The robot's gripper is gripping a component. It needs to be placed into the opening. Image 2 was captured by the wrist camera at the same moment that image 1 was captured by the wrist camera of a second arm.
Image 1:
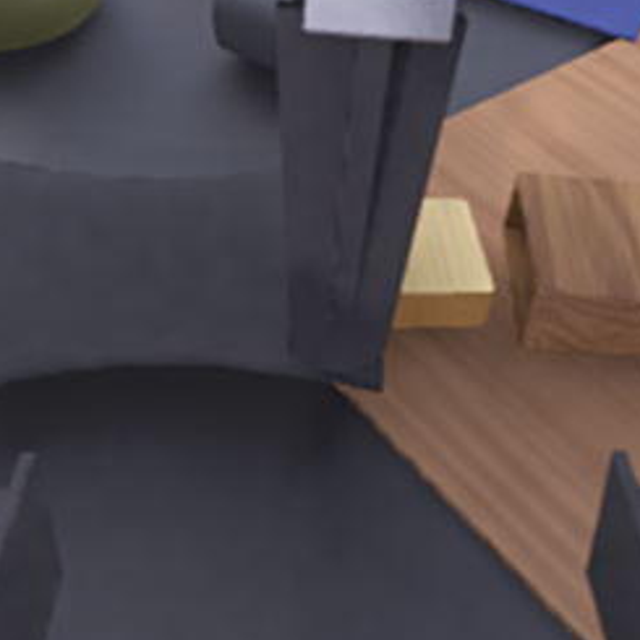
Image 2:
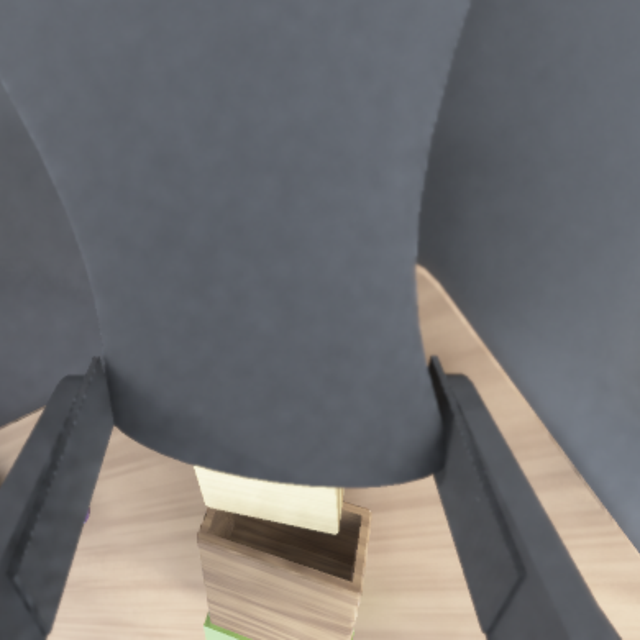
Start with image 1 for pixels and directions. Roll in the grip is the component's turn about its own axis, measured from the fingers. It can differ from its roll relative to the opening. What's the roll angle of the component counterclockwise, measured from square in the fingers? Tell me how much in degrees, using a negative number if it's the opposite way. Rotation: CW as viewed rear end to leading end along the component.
-15
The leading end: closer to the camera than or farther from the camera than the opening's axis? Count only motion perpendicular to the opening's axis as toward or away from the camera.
closer
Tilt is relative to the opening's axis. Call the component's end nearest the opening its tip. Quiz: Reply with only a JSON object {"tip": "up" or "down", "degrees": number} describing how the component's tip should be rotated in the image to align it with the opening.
{"tip": "down", "degrees": 5}
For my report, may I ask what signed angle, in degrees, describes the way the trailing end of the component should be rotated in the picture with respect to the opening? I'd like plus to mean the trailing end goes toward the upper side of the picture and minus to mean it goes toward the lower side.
+5°
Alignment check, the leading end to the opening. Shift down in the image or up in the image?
up
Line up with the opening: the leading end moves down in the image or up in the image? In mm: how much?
1.3 mm up
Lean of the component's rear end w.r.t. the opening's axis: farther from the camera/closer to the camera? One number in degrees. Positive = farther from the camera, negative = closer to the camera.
-4
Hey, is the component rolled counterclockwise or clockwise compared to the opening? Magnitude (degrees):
2° counterclockwise
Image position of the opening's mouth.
(518, 256)
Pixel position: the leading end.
(475, 260)
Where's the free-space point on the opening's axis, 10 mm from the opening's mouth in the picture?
(465, 252)
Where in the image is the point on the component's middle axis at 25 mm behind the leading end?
(340, 261)
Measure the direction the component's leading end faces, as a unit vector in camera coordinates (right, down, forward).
[0.99, 0.00, 0.12]
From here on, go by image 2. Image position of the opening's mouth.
(285, 523)
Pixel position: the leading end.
(275, 498)
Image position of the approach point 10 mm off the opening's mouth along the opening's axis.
(286, 495)
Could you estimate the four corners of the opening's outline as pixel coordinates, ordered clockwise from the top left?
(229, 475), (362, 515), (352, 582), (207, 532)
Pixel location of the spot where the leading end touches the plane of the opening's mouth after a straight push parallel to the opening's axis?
(275, 521)
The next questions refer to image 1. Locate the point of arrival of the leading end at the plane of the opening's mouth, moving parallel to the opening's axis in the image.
(520, 263)
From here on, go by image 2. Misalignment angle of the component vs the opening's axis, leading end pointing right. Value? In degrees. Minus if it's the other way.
6
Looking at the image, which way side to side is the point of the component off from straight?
Right
